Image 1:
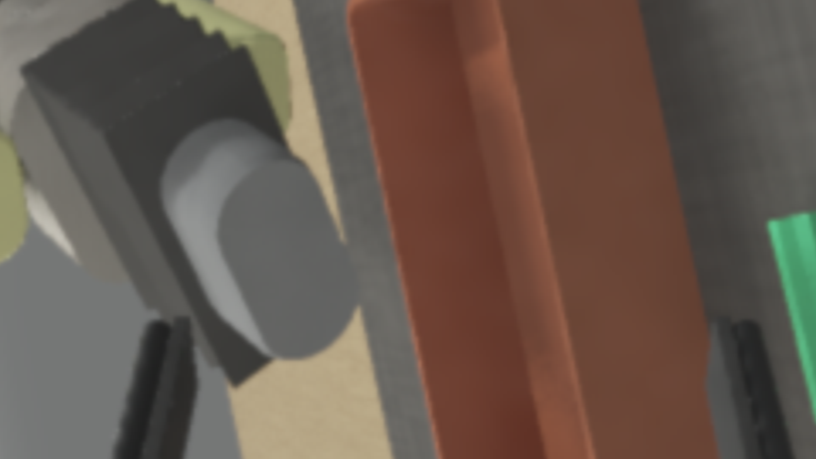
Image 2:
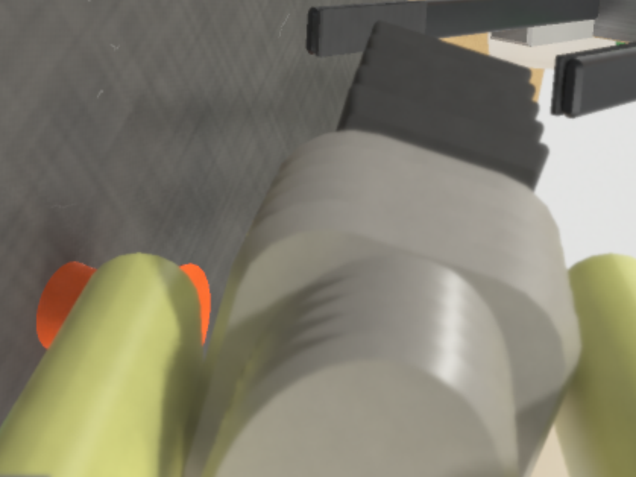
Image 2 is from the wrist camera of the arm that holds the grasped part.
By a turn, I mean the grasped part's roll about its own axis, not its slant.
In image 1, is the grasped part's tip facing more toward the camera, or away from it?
Toward
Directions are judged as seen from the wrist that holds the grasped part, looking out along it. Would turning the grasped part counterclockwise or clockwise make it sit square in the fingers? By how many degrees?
Counterclockwise, 17°
